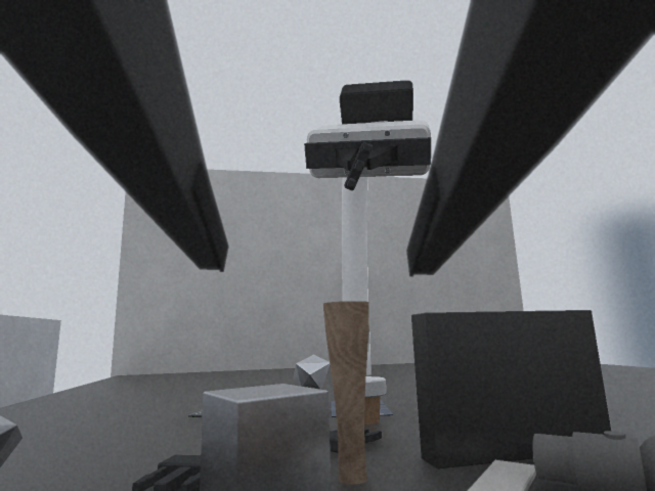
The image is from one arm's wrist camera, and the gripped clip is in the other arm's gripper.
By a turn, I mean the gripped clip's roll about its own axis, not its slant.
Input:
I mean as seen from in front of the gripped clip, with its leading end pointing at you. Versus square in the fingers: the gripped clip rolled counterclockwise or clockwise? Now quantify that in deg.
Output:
Clockwise, 25 deg

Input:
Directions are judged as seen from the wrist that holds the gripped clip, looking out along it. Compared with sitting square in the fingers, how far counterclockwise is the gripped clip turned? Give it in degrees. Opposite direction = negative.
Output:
25
